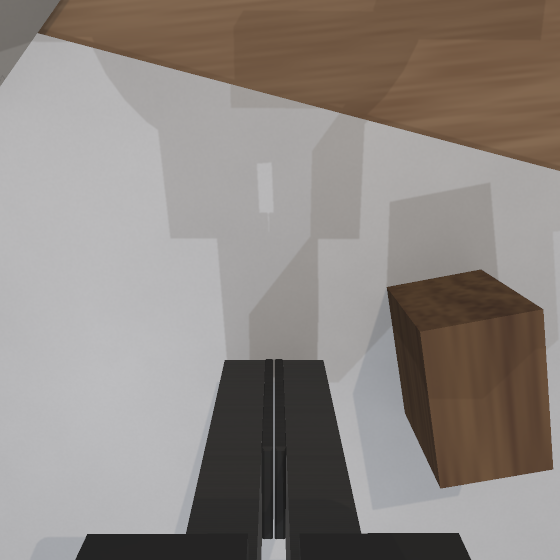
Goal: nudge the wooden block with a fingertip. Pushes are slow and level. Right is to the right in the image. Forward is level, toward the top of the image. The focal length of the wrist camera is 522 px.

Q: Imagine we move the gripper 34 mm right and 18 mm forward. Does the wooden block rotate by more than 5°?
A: Yes

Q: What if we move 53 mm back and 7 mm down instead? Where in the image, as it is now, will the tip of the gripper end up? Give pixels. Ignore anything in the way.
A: (275, 550)
